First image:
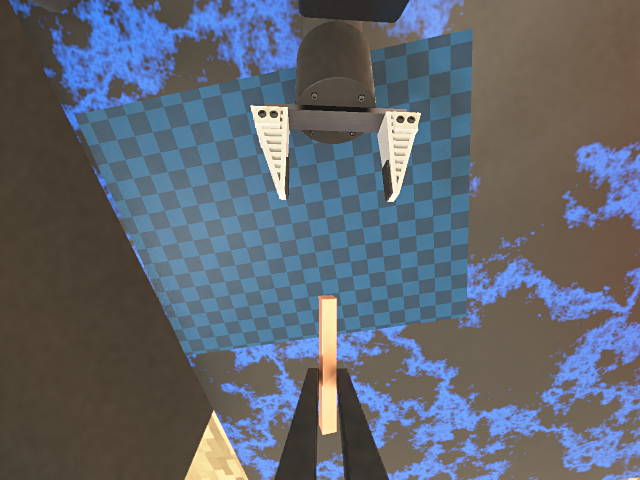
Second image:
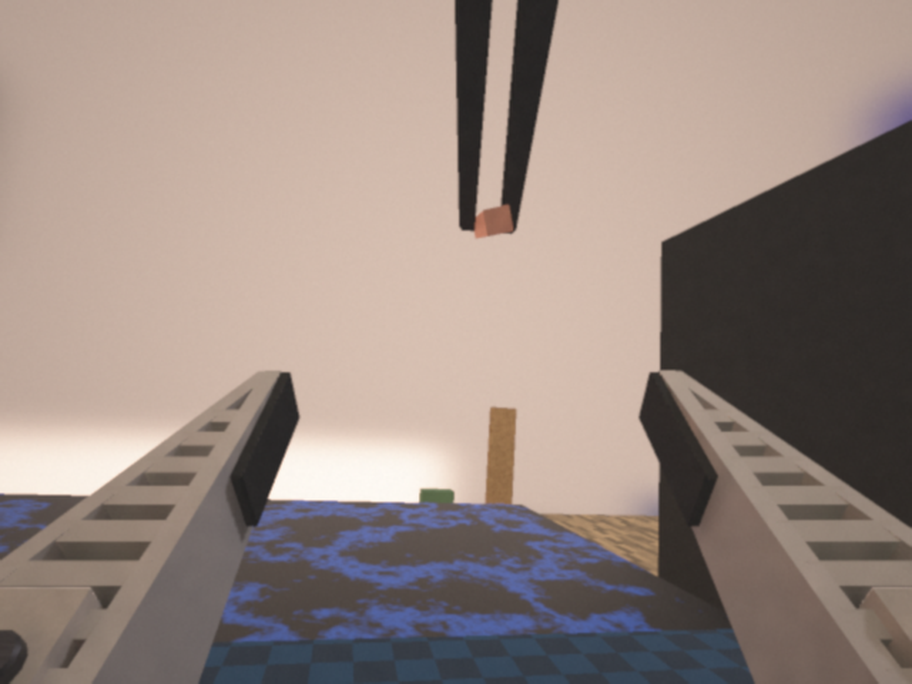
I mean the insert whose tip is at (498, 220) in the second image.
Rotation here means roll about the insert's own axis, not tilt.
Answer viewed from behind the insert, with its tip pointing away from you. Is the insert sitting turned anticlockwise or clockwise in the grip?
Clockwise
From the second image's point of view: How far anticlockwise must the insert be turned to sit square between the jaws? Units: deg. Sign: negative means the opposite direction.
-15.7
